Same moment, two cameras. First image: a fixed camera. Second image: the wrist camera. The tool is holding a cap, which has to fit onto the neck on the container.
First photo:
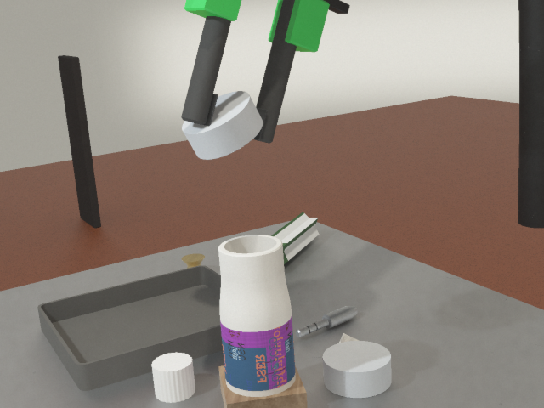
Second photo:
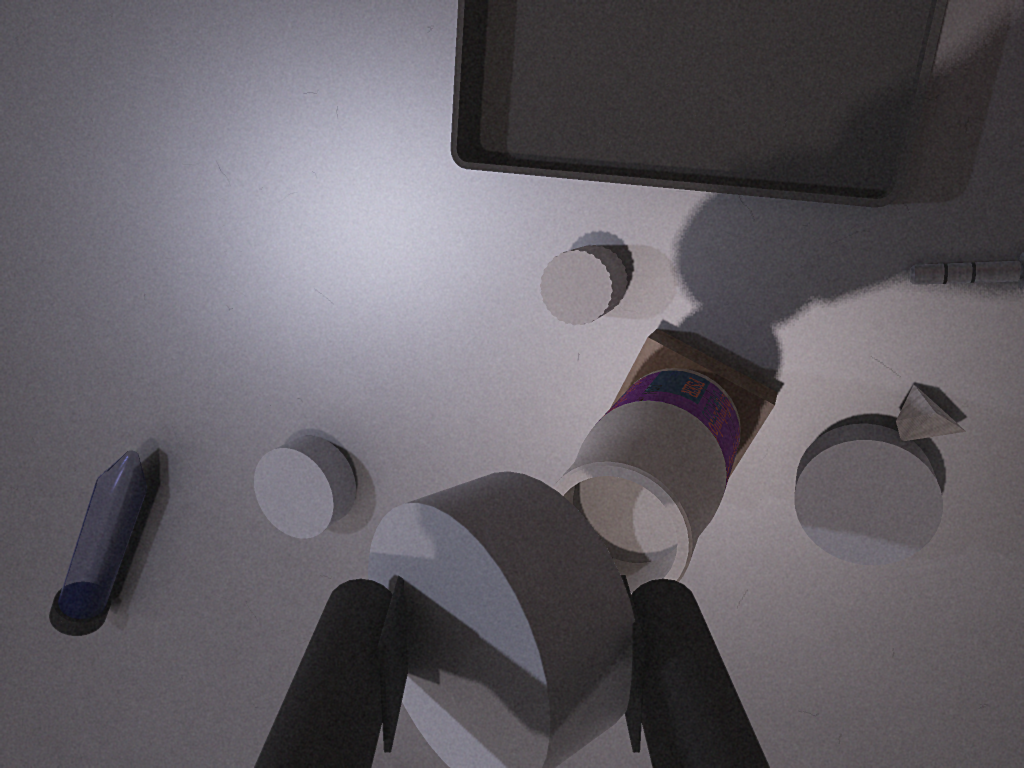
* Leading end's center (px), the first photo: [229, 137]
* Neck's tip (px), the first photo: [250, 244]
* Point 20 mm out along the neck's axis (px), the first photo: [247, 212]
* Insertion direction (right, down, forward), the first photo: [0.07, 0.96, 0.27]
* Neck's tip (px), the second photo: [613, 535]
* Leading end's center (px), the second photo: [534, 601]
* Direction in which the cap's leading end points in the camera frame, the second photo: [0.74, -0.18, 0.64]
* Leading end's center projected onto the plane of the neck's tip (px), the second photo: [624, 469]
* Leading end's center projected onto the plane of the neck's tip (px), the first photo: [237, 237]

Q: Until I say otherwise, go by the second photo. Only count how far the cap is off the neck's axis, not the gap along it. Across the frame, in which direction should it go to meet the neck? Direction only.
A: left

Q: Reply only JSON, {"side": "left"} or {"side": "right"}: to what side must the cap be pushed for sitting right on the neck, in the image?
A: {"side": "left"}

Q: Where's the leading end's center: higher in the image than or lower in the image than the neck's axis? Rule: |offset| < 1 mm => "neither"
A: Higher

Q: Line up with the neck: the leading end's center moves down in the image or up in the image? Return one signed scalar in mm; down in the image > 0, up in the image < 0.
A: 18

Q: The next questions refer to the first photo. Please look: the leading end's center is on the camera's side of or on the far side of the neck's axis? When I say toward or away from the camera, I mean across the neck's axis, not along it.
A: Far side
